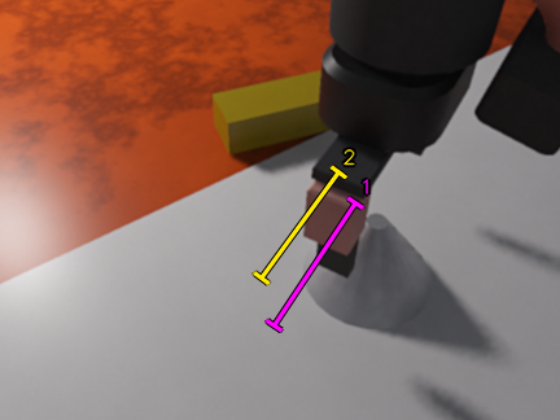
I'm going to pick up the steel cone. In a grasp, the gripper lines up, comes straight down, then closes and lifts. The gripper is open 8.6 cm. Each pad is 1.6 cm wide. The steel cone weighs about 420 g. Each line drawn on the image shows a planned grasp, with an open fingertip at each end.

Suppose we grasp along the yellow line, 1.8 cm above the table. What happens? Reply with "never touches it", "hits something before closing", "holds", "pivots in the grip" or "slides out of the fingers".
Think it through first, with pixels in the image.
Open fingertips: (261, 278) and (338, 172)
Way in: clear.
Between the pads: nothing. They close 1.0 cm to the side of it.
Answer: never touches it
